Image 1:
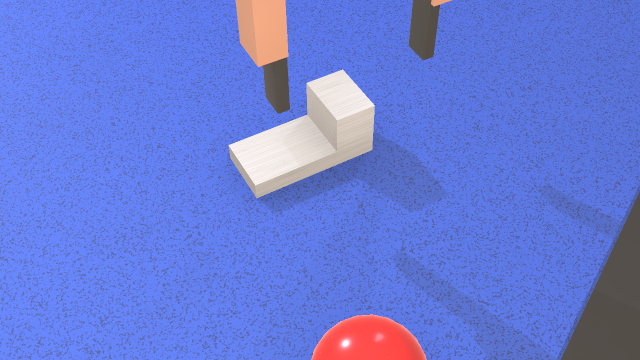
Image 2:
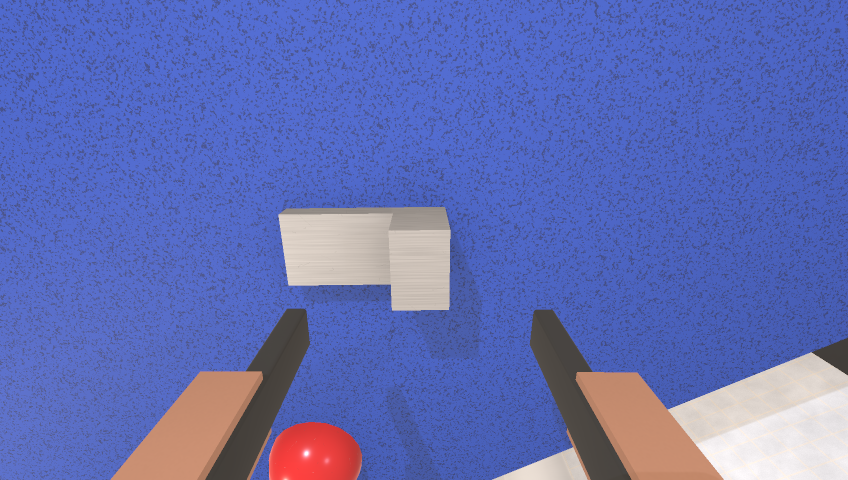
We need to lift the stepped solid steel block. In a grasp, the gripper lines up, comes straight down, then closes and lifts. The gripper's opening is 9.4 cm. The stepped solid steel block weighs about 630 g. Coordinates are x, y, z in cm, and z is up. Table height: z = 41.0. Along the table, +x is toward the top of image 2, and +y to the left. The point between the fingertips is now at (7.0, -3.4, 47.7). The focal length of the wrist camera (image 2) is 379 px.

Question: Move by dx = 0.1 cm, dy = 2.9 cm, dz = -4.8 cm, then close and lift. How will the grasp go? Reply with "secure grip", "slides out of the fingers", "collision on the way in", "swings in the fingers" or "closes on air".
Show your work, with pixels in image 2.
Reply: Open fingertips: (280, 276) and (454, 277)
Their height above the table: 1.9 cm
Way in: clear.
The fingers overlap it by 2.3 cm from their tips.
Width at the pads: 2.9 cm
Once gripped, the pads press on it head-on.
Weight: about 630 g
Center of mass: (387, 251), 2.4 cm horizontally from the middle of where it's gripped
The pads can hold that.
Answer: secure grip

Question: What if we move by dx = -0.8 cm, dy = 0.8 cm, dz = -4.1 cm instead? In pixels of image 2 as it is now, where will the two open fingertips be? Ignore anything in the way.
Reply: (317, 296) and (494, 297)

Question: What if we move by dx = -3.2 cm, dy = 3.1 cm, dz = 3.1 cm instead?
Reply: (212, 447) and (463, 447)

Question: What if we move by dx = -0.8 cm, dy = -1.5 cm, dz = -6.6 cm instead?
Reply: (365, 276) and (524, 277)

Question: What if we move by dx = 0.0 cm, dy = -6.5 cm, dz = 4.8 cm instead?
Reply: (479, 413) and (787, 413)
